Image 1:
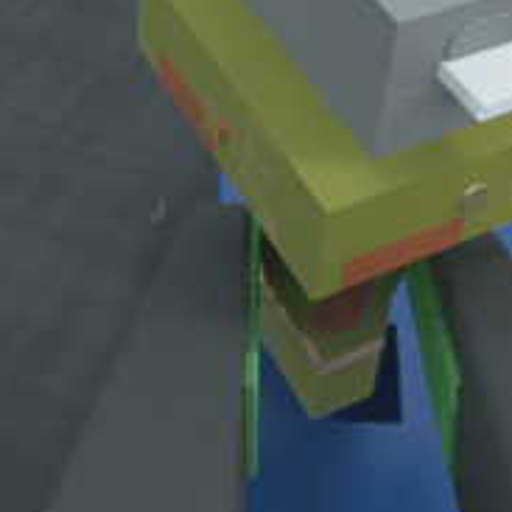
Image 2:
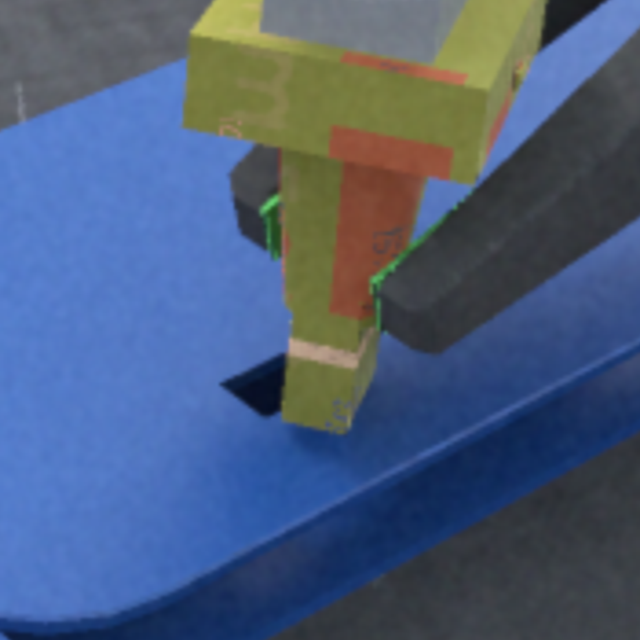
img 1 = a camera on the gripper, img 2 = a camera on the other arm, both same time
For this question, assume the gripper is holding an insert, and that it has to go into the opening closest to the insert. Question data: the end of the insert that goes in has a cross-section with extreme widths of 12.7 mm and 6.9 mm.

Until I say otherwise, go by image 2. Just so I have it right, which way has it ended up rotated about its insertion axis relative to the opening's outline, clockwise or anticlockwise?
Anticlockwise
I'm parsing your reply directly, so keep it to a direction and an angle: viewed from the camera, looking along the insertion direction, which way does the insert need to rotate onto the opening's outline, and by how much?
clockwise 31°
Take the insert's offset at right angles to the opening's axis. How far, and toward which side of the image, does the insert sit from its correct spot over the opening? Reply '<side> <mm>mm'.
right 4.5mm
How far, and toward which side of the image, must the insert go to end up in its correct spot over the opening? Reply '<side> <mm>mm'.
left 4.5mm
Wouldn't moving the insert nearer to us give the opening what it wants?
No
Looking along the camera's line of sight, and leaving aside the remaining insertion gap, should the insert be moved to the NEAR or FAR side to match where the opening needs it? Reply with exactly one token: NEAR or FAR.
FAR
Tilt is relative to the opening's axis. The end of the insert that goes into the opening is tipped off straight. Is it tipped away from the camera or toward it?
toward
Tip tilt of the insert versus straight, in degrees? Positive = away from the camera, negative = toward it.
-6°
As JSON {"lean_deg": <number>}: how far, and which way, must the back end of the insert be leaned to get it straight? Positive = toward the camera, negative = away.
{"lean_deg": 6}
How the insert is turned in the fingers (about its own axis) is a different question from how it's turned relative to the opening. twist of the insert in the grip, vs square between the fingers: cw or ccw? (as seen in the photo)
ccw
